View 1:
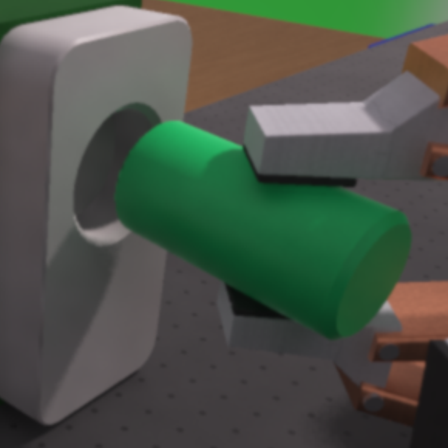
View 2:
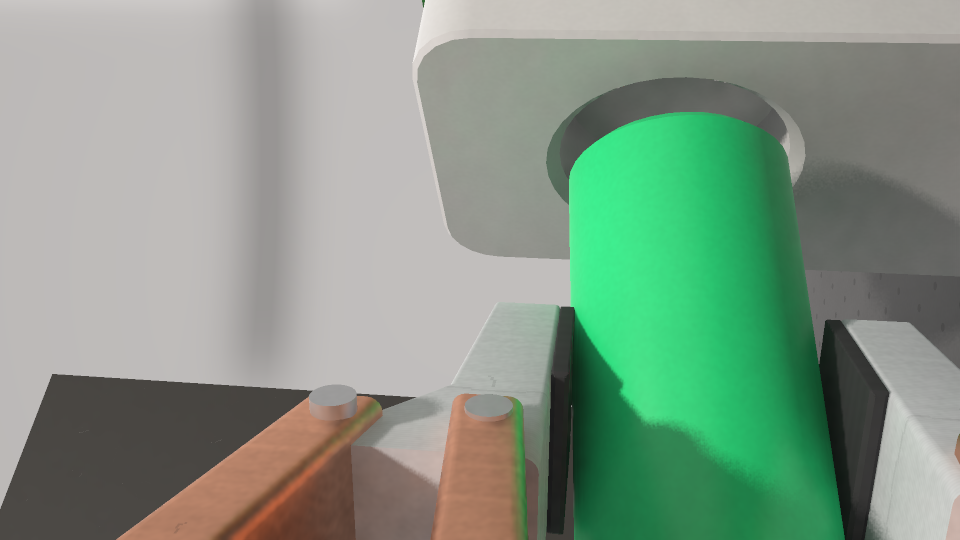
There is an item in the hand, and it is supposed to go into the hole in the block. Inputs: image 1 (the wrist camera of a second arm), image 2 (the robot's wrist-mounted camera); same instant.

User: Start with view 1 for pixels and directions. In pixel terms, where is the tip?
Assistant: [151, 175]

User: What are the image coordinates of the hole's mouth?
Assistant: [121, 176]

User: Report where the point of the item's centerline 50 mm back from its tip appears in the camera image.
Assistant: [317, 254]

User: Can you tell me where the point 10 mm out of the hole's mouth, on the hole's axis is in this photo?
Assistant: [152, 187]

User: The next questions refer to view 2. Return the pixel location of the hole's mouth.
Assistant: [671, 166]

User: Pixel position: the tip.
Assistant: [675, 167]

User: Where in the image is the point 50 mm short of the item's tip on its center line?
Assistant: [703, 518]

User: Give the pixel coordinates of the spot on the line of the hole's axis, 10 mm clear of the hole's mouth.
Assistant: [672, 219]

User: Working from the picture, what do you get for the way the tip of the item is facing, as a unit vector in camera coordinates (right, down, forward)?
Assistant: [0.03, -0.90, 0.44]

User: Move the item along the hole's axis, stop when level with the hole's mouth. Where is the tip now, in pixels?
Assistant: [674, 140]

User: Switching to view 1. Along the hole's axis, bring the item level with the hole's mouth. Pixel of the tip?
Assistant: [135, 169]

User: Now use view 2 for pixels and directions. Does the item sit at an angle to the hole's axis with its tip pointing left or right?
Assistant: Left

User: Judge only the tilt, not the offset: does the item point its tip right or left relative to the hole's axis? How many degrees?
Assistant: Left, 3 deg

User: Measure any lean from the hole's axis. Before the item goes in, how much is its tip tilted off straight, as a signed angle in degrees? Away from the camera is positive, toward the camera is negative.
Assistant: -6°

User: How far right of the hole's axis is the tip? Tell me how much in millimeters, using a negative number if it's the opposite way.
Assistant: +0.5

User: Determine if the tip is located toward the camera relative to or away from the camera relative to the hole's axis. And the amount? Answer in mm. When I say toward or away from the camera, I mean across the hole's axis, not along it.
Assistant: Toward, 6.1 mm

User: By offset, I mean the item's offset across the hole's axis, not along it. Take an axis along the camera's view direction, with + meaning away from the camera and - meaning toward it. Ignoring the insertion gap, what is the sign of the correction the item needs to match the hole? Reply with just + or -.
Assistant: +

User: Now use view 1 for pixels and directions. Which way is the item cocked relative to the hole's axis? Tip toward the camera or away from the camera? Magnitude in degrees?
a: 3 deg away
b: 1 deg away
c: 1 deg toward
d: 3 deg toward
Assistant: a

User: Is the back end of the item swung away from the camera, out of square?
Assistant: No
